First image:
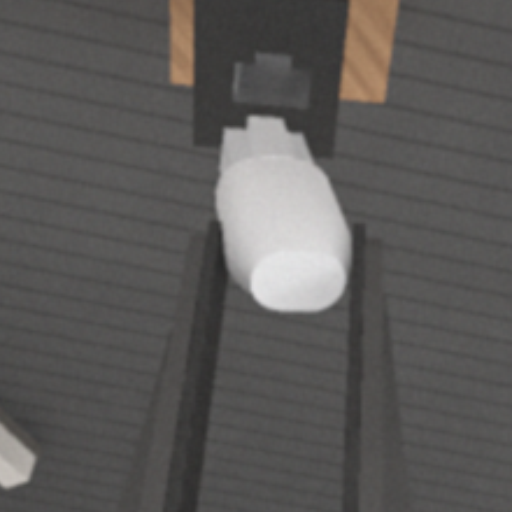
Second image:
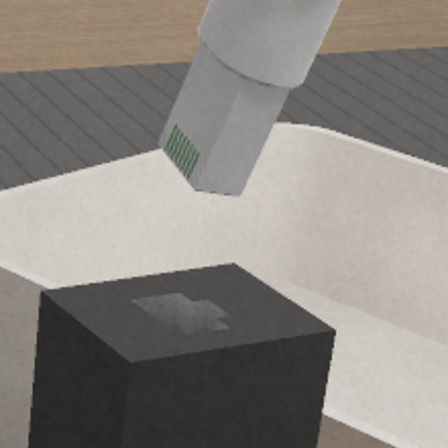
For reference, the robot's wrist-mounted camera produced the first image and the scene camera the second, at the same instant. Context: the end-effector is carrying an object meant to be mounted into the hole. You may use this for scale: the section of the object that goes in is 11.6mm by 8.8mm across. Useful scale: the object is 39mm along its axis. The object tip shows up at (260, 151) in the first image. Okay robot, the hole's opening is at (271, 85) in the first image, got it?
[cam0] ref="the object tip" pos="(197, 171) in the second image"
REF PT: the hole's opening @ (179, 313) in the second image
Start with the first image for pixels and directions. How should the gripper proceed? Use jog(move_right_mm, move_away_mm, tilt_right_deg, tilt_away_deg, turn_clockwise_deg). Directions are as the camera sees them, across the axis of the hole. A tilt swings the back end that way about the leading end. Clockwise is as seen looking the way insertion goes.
jog(0.0, 0.1, -10, 13, -5)
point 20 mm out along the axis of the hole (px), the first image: (259, 155)
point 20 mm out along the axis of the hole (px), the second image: (198, 163)
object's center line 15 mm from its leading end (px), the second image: (247, 59)
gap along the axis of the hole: 19 mm
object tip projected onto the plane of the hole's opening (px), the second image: (180, 313)
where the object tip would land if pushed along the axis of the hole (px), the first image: (271, 85)

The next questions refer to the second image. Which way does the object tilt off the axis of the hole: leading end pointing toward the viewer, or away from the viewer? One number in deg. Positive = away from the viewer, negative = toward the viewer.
+3.4

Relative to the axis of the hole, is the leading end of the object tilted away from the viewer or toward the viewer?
away
